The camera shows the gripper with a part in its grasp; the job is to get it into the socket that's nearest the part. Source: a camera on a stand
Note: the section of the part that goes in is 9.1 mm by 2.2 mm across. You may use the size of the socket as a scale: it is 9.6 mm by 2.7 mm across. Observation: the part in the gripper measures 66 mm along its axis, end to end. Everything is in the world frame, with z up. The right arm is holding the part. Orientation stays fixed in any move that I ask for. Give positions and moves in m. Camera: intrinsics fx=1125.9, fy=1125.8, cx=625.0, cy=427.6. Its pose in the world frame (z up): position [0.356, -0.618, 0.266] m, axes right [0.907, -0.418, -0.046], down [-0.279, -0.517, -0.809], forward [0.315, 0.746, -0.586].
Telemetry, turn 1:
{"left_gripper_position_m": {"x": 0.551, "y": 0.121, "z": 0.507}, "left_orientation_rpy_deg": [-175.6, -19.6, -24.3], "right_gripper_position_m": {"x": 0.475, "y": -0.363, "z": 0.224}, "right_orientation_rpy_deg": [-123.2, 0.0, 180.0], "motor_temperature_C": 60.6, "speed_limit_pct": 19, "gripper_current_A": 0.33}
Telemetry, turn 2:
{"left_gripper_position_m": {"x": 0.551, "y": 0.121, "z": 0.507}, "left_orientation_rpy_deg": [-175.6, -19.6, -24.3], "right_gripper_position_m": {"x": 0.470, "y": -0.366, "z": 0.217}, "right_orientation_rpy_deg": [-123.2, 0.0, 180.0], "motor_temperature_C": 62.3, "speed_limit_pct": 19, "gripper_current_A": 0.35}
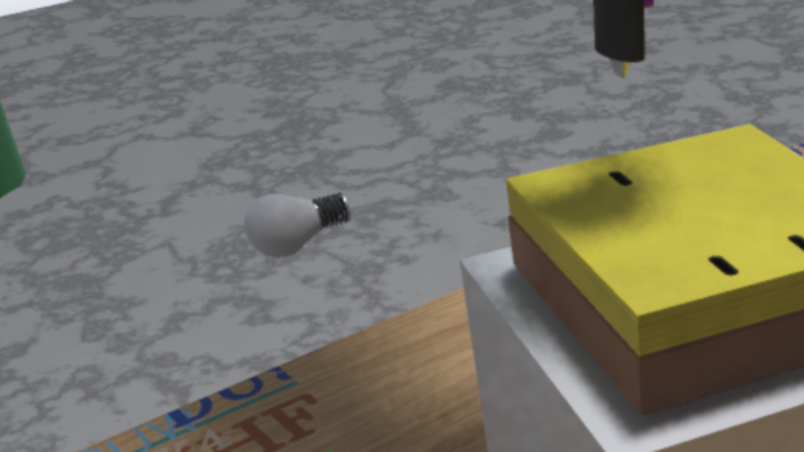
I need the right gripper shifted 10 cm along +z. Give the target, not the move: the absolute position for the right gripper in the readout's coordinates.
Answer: {"x": 0.470, "y": -0.366, "z": 0.317}

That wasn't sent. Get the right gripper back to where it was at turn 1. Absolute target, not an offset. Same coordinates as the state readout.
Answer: {"x": 0.475, "y": -0.363, "z": 0.224}
